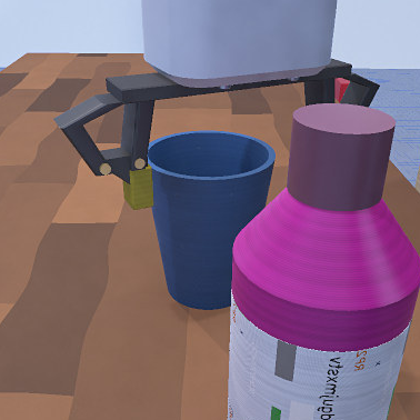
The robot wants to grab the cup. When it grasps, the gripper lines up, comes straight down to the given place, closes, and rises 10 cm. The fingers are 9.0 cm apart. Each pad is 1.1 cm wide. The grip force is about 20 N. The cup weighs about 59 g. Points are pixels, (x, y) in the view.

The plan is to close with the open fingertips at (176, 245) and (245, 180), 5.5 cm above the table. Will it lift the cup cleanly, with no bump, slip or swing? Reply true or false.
true
